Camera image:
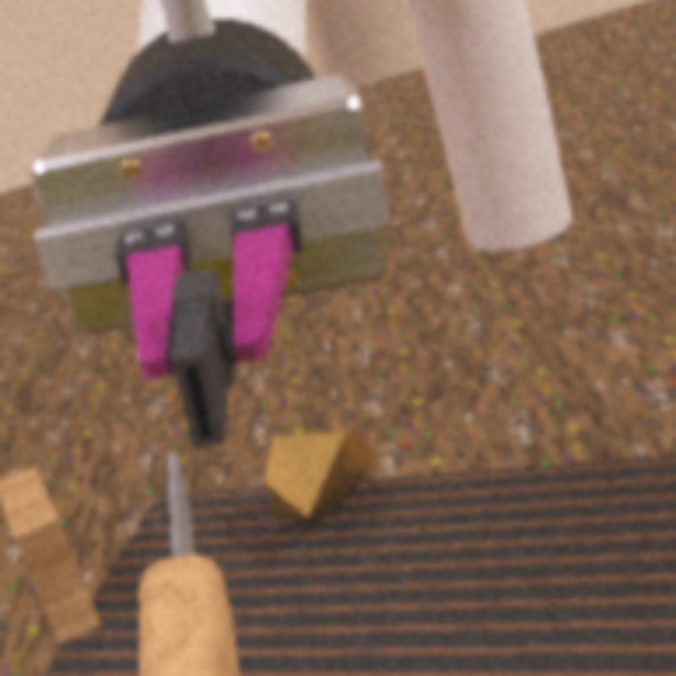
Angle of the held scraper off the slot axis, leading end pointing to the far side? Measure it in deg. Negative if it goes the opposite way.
+1.4
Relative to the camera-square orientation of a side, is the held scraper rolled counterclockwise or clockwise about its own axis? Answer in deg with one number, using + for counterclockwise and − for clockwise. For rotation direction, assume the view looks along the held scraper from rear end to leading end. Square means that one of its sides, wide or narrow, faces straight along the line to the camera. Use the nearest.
+9.8
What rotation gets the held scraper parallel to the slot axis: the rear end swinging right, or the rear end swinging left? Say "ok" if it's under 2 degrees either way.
Left
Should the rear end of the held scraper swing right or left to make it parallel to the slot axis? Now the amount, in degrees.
Left, 4.2 degrees
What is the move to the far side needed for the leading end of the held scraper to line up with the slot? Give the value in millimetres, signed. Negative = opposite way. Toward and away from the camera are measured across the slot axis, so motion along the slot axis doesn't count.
-12.5
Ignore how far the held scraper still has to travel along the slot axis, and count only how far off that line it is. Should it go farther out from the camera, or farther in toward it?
Farther in toward the camera, 12.5 mm.
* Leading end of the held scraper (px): [178, 464]
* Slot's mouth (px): [199, 402]
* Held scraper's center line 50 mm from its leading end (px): [188, 631]
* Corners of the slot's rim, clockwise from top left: [183, 366], [196, 364], [214, 437], [201, 439]
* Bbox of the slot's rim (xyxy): [183, 364, 214, 439]
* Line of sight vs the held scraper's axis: 29.1 degrees
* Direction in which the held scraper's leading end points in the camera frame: [-0.02, -0.39, 0.92]
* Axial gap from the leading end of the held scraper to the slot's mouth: 1.4 mm
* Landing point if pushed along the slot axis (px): [178, 460]
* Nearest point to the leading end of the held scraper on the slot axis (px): [198, 406]
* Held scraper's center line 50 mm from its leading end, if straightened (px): [162, 636]
